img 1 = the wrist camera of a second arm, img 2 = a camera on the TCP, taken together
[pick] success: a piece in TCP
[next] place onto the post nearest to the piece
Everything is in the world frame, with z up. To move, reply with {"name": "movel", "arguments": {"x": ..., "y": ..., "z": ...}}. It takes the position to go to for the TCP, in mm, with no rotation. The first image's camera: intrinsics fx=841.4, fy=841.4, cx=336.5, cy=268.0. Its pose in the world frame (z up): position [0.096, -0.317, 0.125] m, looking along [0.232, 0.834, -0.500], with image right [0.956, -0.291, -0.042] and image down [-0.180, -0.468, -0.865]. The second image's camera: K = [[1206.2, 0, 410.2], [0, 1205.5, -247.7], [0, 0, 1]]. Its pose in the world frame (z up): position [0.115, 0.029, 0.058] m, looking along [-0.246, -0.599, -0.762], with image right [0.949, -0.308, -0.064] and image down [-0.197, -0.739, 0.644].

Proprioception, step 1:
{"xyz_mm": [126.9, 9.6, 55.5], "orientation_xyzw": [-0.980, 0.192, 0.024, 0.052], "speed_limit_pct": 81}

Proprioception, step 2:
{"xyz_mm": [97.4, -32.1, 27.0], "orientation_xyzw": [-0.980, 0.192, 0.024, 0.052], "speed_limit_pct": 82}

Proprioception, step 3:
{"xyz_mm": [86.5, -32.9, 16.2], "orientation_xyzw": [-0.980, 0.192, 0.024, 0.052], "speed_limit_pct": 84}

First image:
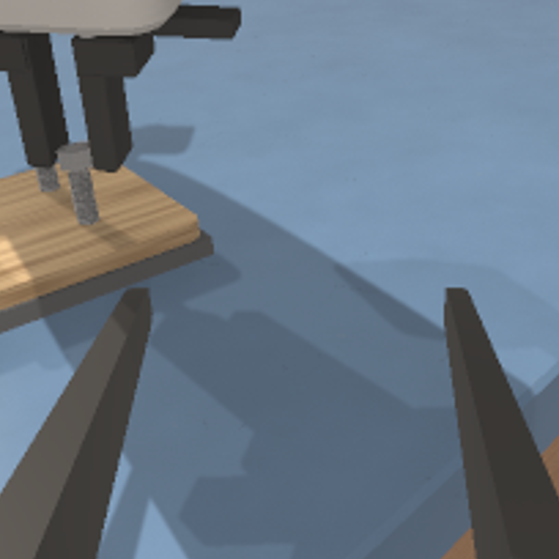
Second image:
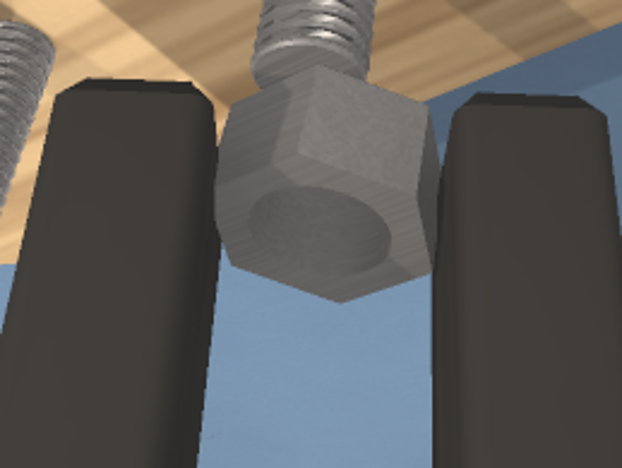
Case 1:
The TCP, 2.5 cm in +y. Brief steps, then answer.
Now at [86.5, -32.9, 16.2]
Move by [0.0, 25.0, 0.0]
x: 86.5 + 0.0 = 86.5
y: -32.9 + 25.0 = -7.9
z: 16.2 + 0.0 = 16.2
Final answer: {"name": "movel", "arguments": {"x": 86.5, "y": -7.9, "z": 16.2}}
